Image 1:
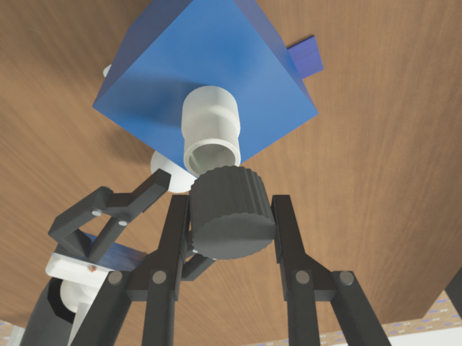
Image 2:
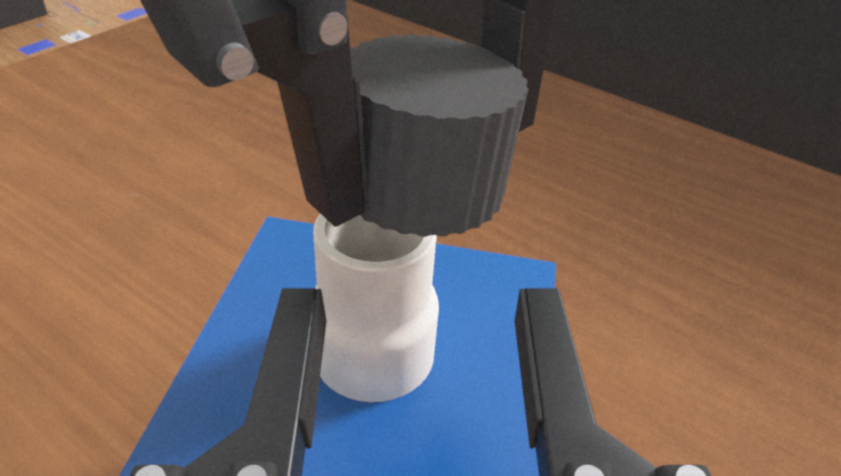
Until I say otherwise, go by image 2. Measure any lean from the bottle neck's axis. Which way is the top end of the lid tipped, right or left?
It's tipped right.

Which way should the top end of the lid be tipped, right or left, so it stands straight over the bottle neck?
It should be tipped left.

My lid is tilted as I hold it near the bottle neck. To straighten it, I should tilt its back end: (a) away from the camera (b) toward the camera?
b

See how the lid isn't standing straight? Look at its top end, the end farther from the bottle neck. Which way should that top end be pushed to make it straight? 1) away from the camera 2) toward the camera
2

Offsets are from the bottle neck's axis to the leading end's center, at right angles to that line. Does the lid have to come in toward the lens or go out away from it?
out

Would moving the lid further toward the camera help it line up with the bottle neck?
No

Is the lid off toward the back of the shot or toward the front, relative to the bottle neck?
Toward the front

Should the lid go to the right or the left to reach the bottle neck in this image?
The left

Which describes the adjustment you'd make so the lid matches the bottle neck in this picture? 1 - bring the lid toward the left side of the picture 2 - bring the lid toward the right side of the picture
1

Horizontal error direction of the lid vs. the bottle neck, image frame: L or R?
R
